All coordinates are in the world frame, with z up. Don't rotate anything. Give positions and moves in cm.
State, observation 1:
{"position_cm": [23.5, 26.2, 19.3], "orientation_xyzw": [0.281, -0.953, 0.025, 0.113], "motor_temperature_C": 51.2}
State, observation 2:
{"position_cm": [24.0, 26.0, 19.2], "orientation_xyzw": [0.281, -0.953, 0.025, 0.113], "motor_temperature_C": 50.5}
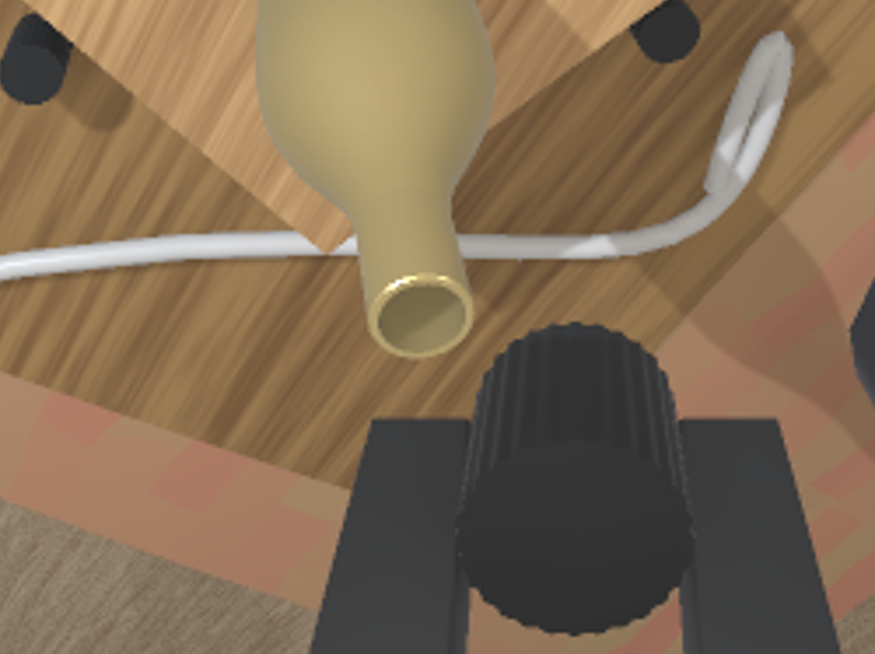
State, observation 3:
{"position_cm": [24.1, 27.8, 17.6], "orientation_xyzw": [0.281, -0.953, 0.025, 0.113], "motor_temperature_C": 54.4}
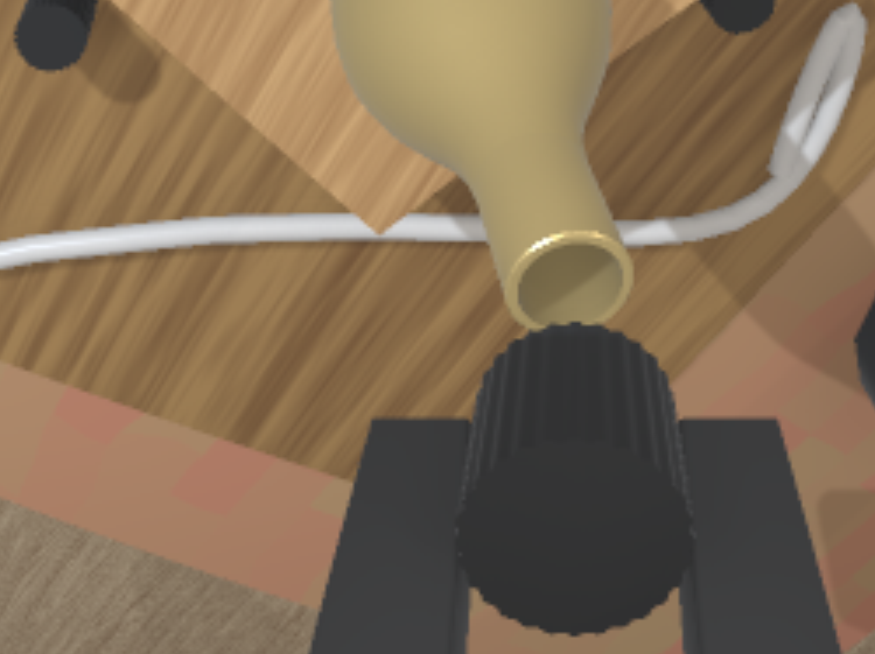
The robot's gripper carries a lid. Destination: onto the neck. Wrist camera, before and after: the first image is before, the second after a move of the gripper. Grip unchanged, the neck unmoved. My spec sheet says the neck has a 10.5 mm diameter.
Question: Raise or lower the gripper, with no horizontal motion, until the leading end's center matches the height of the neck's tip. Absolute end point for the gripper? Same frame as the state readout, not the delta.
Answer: [24.1, 27.8, 16.7]
